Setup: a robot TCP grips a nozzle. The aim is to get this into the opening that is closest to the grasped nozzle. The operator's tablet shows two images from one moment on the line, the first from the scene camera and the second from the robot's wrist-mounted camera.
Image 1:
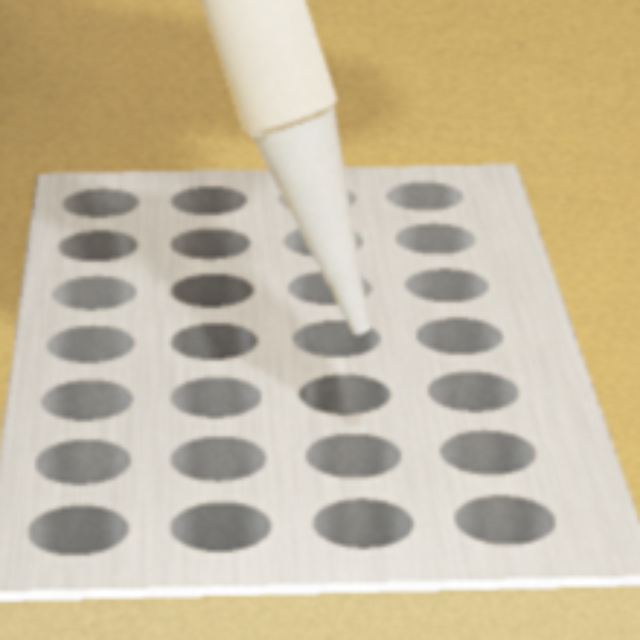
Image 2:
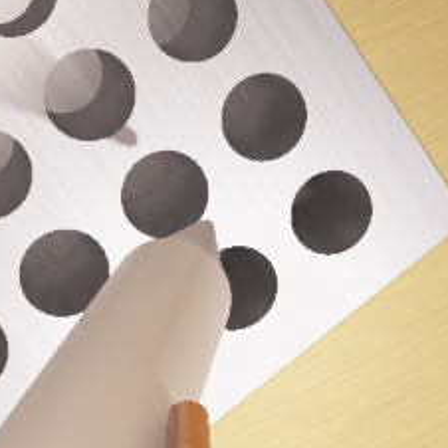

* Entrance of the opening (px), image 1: (353, 455)
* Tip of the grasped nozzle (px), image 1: (361, 331)
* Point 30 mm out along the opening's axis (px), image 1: (355, 261)
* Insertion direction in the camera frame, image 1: [0.01, 0.89, 0.46]
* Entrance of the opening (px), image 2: (165, 194)
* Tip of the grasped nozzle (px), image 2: (206, 227)
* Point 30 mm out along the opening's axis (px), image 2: (217, 243)
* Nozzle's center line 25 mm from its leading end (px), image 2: (179, 279)
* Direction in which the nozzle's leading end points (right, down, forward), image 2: [0.15, -0.18, 0.97]
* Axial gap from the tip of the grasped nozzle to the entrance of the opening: 20.0 mm
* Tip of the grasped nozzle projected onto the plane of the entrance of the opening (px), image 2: (173, 196)
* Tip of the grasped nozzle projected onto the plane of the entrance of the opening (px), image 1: (359, 458)
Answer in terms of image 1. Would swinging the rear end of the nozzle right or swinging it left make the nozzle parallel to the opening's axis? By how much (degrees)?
18° right
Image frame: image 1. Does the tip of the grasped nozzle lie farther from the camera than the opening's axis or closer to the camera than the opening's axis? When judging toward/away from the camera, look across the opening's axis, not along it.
Closer
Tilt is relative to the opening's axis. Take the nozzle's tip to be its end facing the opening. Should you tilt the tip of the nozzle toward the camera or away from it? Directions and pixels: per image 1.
away
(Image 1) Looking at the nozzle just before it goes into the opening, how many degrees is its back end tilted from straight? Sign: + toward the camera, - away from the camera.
-12°
